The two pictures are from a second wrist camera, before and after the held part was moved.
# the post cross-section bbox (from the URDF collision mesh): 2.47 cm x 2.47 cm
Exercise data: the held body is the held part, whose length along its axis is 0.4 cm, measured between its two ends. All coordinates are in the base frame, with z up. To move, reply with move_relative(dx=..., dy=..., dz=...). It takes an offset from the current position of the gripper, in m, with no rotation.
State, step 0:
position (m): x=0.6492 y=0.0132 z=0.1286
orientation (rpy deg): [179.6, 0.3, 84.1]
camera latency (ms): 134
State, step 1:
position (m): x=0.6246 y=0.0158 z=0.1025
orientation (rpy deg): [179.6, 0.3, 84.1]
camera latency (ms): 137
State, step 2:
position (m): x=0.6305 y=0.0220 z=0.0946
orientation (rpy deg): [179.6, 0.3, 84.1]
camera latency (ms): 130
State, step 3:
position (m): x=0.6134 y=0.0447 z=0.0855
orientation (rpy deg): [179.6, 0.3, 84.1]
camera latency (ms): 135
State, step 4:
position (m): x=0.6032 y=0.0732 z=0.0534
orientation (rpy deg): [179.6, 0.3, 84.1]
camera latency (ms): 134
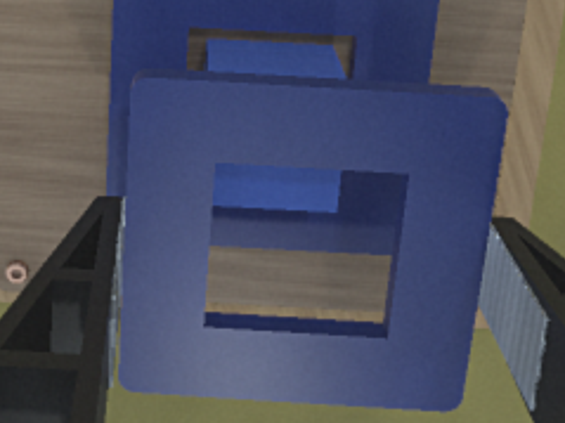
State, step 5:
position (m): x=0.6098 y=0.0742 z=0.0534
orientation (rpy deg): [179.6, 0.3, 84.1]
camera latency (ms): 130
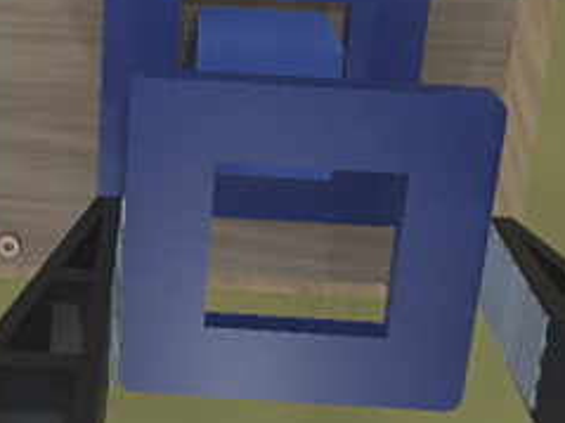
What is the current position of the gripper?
x=0.6098 y=0.0742 z=0.0534
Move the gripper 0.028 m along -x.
move_relative(dx=-0.0280, dy=0.0000, dz=0.0000)
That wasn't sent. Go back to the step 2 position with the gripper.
move_relative(dx=0.0207, dy=-0.0522, dz=0.0412)
